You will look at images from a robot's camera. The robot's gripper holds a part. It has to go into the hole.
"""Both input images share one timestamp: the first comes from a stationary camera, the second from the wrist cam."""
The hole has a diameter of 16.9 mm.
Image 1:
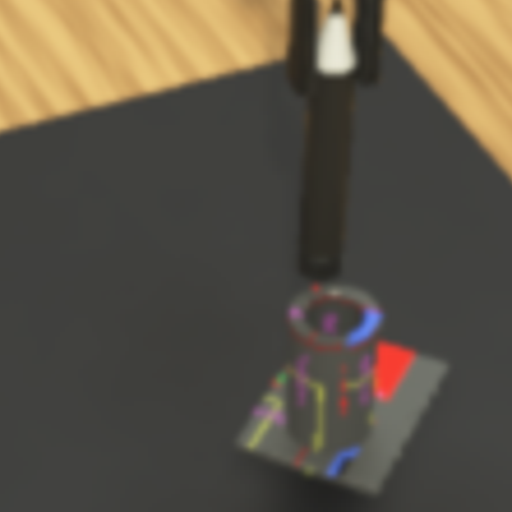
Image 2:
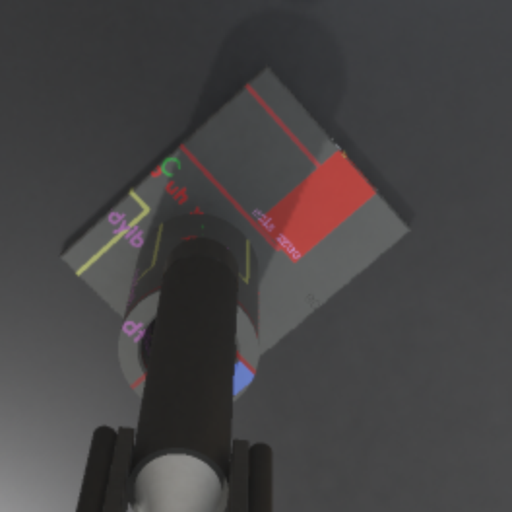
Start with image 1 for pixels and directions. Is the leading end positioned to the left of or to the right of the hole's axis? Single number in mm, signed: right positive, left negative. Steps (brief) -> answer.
Leading end at (319, 268), hole at (334, 314)
Gap along the axis ≈ 2.7 mm
Pushed straight in, it lands at (319, 276)
Its miss has a component of 17.2 px left
Scale that way ≈ 3.65 px/mm
Offset = 17.2 / 3.65 = 4.7 mm
Answer: -4.7
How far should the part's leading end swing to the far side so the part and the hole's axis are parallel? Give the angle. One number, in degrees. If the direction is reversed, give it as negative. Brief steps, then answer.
Leading end at (319, 268)
50 mm back along its center line: (328, 128)
If it were straight, that would be at (326, 124)
The difference has a component of 4.3 px to the near side
At about 2.29 px/mm, that's 4.3 / 2.29 = 1.9 mm
Its back end leans asin(1.9 / 50) = 2° that way, so its leading end points to the far side
Answer: -2
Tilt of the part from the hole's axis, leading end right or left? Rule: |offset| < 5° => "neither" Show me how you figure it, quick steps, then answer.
Leading end at (319, 268)
50 mm back along its center line: (328, 128)
If it were straight, that would be at (326, 124)
The difference has a component of 2.6 px right
At about 3.81 px/mm, that's 2.6 / 3.81 = 0.7 mm
Its back end leans asin(0.7 / 50) = 1° that way, so its leading end points left
Answer: neither
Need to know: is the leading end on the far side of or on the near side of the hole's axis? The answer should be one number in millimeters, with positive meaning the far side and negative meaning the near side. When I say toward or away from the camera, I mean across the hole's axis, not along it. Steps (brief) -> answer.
Image 1: leading end at (319, 268), hole at (334, 314)
Image 2: leading end at (201, 270), hole at (188, 352)
Let g be the gap along the axis, d the offset away from image 1's camera, and s the offset to the right in image 1
s ≈ -4.7 mm
In image 1 it looks 12.2 mm out along the axis: 0.75 g + 0.66 d = 12.2
In image 2 it looks -13.8 mm out along the axis: 0.39 g - 0.87 d + 0.3 s = -13.8
Solving: g = 2.7 mm, d = 15.4 mm
Answer: 15.4
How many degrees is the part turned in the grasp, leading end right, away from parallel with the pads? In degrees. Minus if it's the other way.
0
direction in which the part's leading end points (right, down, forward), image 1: [-0.02, 0.77, 0.63]
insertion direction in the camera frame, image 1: [-0.01, 0.80, 0.60]
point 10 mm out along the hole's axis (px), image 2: (186, 375)
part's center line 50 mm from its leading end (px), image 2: (187, 407)
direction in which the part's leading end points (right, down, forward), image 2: [-0.03, -0.50, 0.87]
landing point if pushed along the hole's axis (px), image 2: (202, 265)
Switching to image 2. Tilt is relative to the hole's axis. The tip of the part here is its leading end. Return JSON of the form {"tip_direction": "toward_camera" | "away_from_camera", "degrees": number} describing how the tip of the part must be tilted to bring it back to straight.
{"tip_direction": "away_from_camera", "degrees": 2}
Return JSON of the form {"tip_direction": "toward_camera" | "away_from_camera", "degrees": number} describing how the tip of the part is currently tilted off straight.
{"tip_direction": "toward_camera", "degrees": 2}
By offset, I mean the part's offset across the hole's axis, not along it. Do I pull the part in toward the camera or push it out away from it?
Push it out away from the camera, 16.1 mm.
